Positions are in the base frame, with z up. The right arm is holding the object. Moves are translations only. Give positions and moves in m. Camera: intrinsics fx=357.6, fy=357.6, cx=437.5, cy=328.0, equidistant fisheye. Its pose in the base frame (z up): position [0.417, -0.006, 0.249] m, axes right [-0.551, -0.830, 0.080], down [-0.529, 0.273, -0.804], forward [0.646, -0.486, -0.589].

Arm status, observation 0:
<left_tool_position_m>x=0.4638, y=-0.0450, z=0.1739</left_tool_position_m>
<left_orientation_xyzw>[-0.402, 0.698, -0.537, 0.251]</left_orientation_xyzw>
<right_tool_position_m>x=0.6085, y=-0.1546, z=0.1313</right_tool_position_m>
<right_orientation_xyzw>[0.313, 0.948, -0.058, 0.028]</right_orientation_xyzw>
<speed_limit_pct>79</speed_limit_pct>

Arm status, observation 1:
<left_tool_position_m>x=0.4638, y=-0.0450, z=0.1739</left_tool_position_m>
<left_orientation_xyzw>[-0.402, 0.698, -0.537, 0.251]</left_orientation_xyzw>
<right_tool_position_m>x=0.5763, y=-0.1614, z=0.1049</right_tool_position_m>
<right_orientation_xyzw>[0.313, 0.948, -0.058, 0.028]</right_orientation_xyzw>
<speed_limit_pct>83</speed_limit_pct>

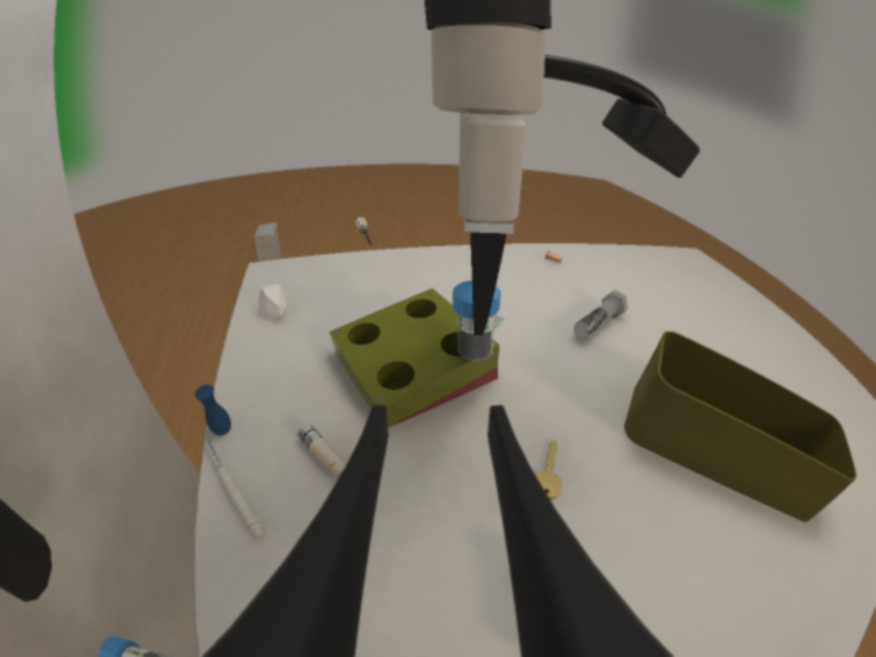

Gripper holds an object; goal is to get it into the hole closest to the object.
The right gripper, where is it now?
x=0.5763, y=-0.1614, z=0.1049
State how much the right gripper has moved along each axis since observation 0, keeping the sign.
x=-0.0322, y=-0.0068, z=-0.0264
